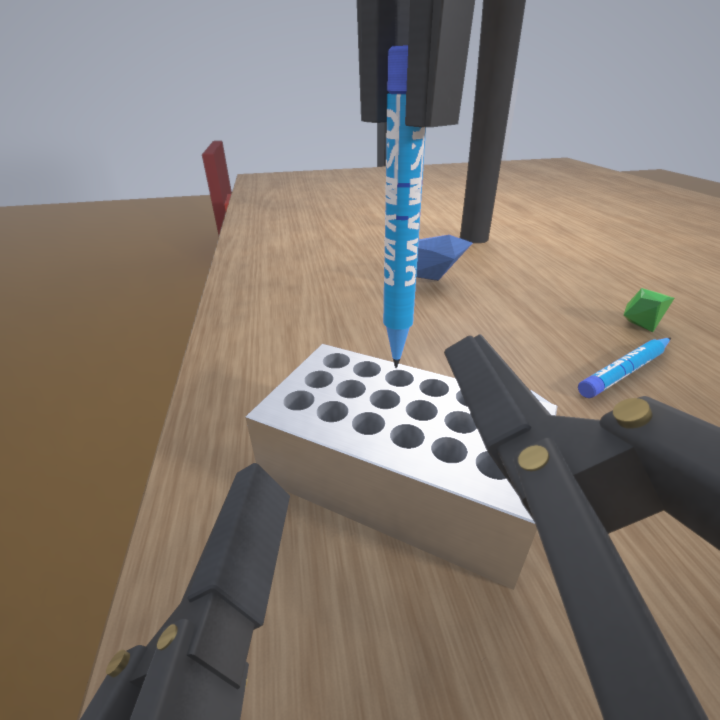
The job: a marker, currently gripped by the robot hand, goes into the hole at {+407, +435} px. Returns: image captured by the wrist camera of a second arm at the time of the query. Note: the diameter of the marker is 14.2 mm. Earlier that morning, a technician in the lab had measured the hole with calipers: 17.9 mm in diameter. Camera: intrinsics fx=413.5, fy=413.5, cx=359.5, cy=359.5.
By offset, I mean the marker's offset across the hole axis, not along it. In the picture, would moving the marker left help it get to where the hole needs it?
No

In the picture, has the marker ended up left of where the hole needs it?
Yes

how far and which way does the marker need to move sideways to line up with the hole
8 mm right

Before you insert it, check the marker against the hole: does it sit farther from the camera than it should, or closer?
Farther

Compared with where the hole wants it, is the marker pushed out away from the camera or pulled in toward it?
Pushed out
